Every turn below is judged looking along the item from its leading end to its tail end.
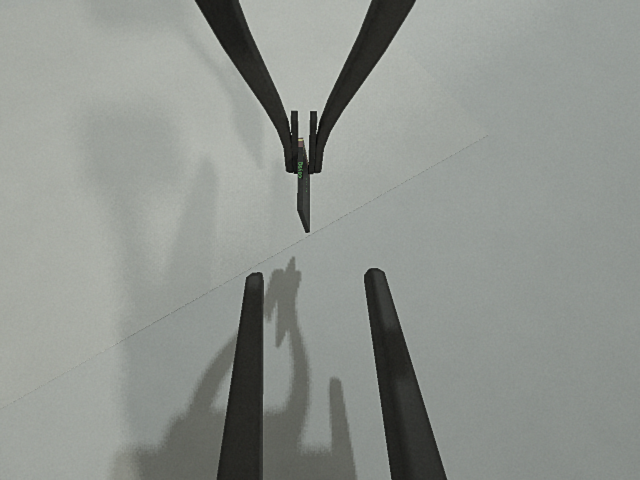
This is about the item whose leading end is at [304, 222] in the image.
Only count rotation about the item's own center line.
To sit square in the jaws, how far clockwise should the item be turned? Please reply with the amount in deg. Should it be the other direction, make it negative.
8

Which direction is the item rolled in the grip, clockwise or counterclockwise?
Counterclockwise
